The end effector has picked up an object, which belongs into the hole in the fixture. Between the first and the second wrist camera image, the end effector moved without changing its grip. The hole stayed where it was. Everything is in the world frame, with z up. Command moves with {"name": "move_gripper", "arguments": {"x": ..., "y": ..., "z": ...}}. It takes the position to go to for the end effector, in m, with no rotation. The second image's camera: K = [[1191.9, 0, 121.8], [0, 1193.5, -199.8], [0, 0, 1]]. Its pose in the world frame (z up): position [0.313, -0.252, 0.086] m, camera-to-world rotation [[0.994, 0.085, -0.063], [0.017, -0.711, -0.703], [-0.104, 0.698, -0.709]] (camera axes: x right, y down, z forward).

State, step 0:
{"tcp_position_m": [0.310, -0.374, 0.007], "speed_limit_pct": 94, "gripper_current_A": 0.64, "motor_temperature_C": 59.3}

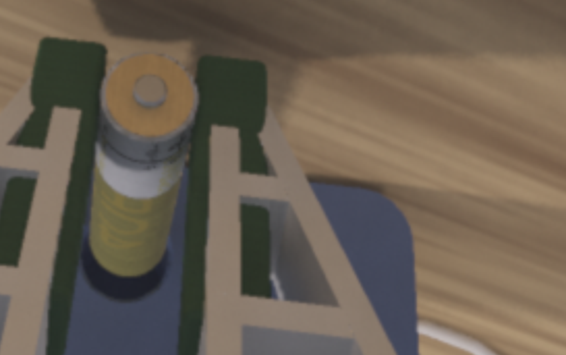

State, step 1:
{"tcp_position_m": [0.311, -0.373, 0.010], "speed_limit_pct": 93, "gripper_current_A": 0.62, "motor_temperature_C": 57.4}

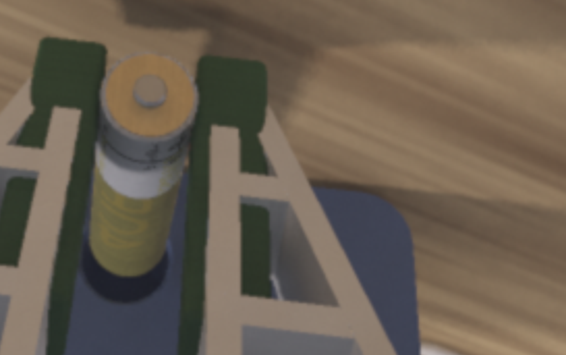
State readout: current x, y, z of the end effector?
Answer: [0.311, -0.373, 0.010]

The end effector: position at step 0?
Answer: [0.310, -0.374, 0.007]

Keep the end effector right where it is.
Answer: {"name": "move_gripper", "arguments": {"x": 0.311, "y": -0.373, "z": 0.010}}
